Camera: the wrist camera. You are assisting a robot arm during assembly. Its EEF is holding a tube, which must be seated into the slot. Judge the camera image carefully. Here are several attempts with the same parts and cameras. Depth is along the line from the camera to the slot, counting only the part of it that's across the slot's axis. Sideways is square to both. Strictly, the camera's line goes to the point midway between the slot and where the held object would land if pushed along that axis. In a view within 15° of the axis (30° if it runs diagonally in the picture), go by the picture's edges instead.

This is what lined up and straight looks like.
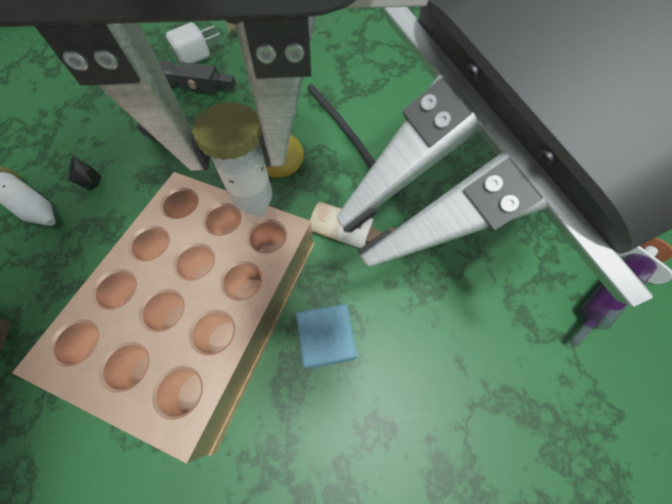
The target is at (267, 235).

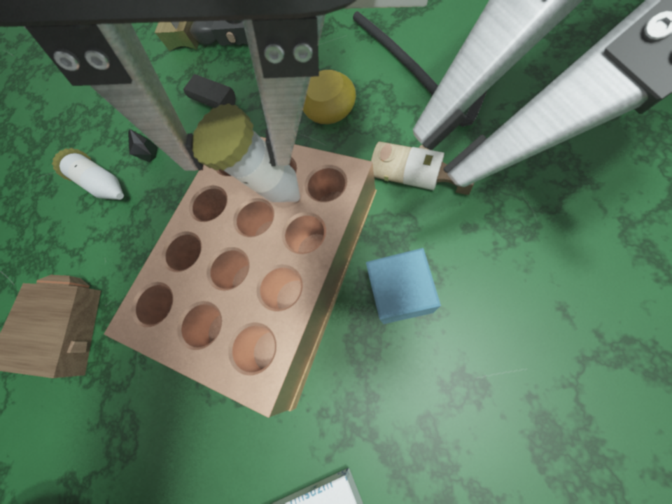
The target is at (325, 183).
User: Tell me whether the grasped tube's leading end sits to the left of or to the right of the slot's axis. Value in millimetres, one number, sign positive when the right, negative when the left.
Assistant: -19.0
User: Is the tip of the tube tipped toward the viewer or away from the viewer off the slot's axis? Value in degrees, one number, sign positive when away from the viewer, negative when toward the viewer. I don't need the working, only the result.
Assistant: +1
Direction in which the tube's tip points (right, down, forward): [0.36, 0.23, 0.90]

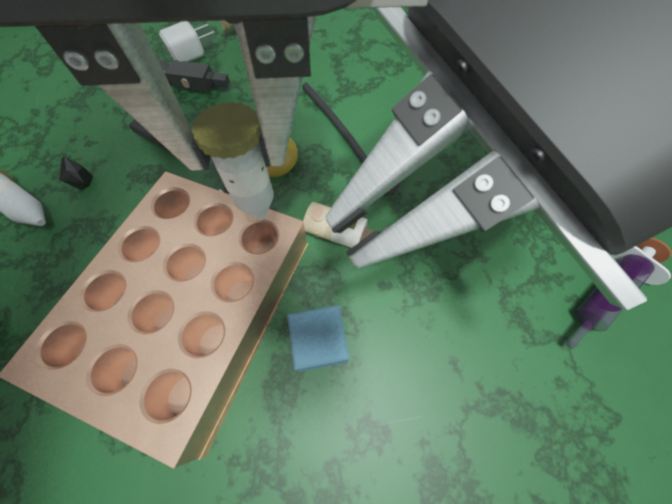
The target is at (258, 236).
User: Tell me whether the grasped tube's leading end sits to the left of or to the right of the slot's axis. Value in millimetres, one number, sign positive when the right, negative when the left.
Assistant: +5.4
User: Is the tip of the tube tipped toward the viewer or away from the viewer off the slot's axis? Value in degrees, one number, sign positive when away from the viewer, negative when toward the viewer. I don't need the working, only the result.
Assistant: -2
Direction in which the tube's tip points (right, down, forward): [0.00, 0.46, 0.89]

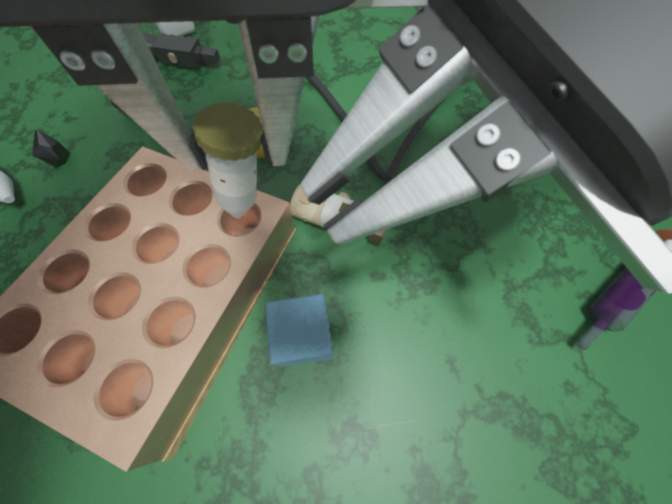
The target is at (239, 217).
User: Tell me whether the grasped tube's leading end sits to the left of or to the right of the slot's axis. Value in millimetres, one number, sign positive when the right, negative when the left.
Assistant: -0.3
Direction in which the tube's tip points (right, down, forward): [-0.22, 0.44, 0.87]

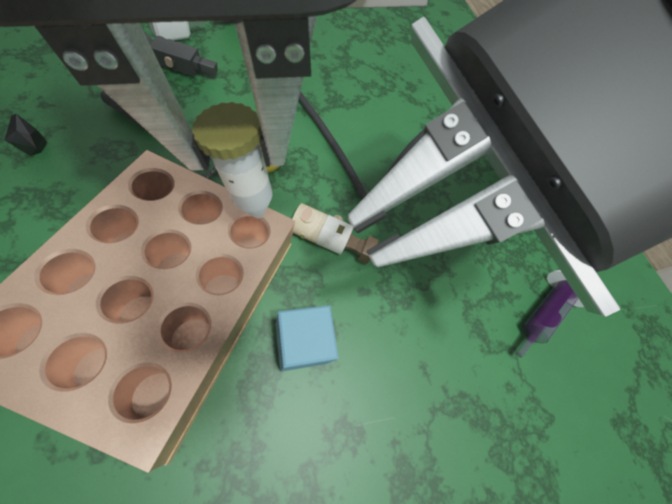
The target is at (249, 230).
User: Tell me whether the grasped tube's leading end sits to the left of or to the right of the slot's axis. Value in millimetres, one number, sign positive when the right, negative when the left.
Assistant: +5.4
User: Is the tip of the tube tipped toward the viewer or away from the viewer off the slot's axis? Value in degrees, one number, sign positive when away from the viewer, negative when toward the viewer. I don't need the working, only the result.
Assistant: +1
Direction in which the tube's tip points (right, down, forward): [-0.02, 0.44, 0.90]

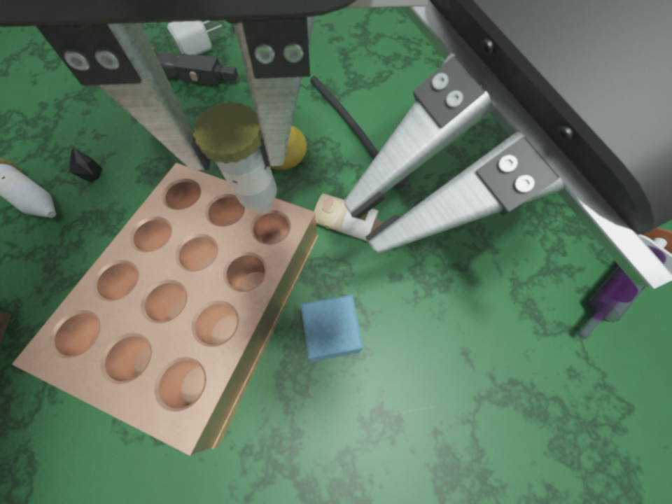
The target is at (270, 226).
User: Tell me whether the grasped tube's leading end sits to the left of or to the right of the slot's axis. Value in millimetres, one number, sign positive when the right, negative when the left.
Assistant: +0.1
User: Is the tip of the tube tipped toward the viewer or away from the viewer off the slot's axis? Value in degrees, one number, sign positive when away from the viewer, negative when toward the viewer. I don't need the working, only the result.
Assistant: +3
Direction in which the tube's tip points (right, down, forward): [0.02, 0.37, 0.93]

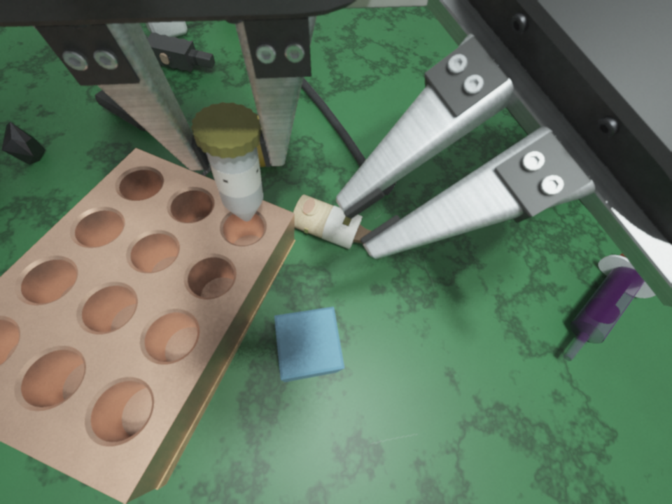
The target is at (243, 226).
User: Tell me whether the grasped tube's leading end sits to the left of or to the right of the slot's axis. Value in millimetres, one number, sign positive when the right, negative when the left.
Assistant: +2.8
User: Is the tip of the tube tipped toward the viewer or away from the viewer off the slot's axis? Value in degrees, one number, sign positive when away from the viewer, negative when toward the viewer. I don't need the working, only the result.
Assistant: 0
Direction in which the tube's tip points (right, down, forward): [-0.12, 0.47, 0.87]

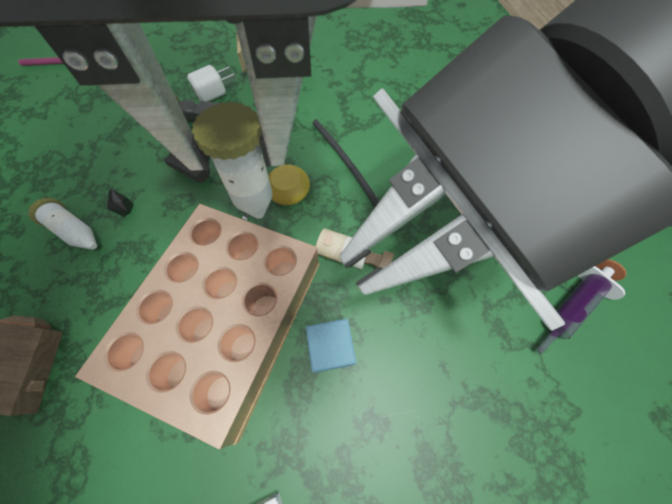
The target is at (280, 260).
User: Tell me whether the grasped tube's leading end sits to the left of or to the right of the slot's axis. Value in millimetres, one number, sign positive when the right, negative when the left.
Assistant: -2.8
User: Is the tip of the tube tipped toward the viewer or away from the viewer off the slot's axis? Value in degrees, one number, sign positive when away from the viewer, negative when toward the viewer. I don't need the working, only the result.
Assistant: 0
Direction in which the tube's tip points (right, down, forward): [-0.02, 0.44, 0.90]
